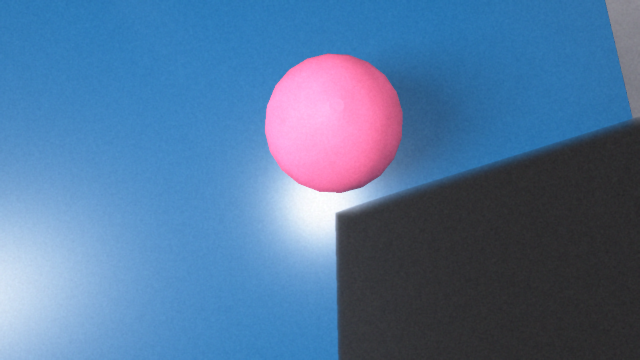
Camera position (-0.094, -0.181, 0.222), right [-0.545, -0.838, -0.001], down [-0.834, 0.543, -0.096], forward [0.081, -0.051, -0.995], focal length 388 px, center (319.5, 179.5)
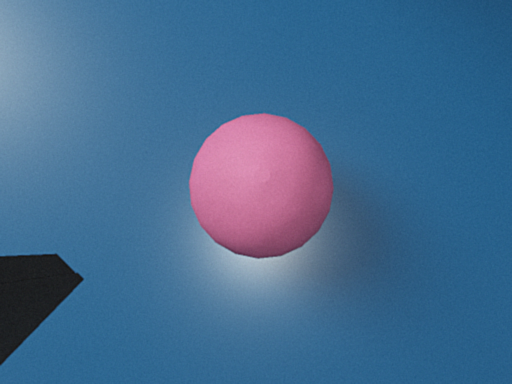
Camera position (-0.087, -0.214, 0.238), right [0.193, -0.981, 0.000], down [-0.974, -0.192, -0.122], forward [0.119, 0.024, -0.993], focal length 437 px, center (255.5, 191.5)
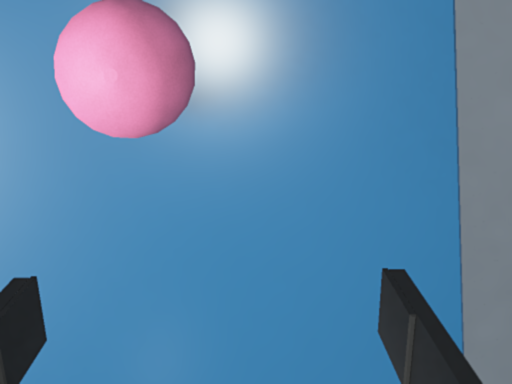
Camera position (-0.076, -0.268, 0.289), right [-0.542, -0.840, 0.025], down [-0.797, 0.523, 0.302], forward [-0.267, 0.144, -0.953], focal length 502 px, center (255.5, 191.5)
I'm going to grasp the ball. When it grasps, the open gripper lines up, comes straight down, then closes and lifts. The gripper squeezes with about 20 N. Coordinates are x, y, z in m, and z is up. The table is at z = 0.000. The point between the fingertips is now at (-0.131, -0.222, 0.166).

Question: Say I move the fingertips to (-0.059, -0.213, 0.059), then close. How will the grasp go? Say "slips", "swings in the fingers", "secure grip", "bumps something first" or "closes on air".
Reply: slips

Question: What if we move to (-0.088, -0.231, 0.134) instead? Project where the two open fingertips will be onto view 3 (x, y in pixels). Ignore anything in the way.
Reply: (14, 138) and (313, 133)

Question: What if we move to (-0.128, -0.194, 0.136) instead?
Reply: (6, 296) and (281, 289)
